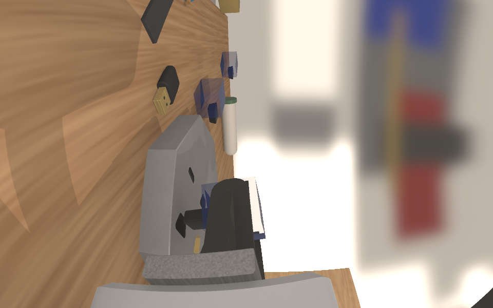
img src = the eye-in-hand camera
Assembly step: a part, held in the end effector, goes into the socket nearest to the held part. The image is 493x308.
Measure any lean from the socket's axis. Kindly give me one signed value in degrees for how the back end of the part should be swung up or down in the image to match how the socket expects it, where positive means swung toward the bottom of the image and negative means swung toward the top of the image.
+10°

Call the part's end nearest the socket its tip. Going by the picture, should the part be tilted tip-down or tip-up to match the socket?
tip-up

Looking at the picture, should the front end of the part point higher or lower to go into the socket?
higher

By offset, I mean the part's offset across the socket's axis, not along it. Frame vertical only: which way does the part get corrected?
Toward the bottom

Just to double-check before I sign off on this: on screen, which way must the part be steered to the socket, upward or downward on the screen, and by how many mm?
Downward, 3.2 mm

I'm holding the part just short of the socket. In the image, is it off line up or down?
up
